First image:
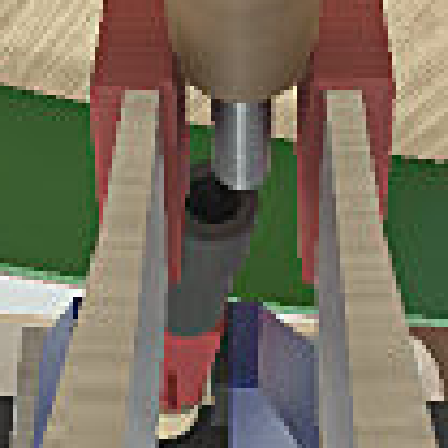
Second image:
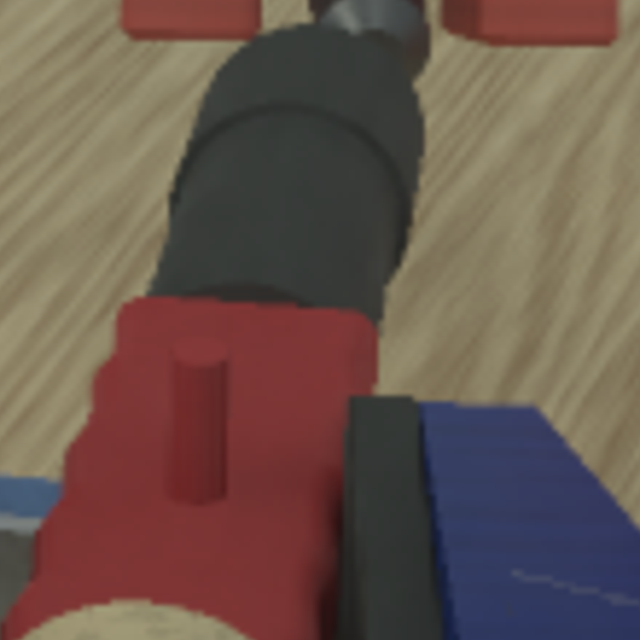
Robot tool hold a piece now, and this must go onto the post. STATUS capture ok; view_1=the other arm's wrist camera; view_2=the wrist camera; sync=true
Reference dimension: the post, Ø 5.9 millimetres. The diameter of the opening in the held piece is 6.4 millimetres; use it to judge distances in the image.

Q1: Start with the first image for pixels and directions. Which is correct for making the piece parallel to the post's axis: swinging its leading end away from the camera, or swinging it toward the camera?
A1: toward

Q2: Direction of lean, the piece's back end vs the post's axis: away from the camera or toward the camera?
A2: toward

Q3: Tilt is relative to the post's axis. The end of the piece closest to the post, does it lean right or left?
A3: It leans right.

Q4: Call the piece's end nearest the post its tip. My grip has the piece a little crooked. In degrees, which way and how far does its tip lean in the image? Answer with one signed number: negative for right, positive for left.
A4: -7°

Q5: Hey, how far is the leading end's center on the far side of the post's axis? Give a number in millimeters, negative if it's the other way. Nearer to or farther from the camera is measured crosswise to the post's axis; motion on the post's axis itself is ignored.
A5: 0.1

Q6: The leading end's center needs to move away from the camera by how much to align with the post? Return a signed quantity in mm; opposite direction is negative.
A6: -0.1

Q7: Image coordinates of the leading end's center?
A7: (212, 199)

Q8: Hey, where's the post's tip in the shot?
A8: (242, 169)

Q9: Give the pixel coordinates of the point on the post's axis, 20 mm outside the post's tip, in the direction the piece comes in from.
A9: (241, 236)

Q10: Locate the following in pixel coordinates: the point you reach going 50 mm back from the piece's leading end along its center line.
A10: (172, 361)

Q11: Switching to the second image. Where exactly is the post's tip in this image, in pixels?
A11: (373, 57)

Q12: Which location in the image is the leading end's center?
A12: (312, 130)

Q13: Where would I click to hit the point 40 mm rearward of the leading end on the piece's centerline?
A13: (214, 498)

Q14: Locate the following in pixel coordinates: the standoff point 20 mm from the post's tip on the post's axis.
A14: (394, 247)

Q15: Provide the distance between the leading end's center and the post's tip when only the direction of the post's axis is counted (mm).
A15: 8.3 mm

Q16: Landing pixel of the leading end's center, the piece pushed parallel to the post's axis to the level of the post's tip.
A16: (307, 57)

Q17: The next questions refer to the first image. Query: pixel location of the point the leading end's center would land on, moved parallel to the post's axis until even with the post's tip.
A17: (210, 169)

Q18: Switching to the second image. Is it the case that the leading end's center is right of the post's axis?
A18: no

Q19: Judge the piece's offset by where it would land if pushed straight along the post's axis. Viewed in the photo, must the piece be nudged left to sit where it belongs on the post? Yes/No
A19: No
